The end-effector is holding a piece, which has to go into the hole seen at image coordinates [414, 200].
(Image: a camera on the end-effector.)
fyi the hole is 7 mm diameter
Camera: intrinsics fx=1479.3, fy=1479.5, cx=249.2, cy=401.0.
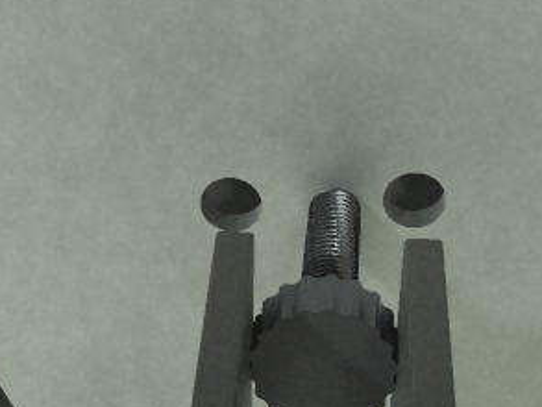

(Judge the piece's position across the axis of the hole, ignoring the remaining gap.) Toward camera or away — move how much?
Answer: 1.4 mm toward the camera.

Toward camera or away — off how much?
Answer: 1.4 mm away from the camera.

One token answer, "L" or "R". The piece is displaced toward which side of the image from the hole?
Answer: L

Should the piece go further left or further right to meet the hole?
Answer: right
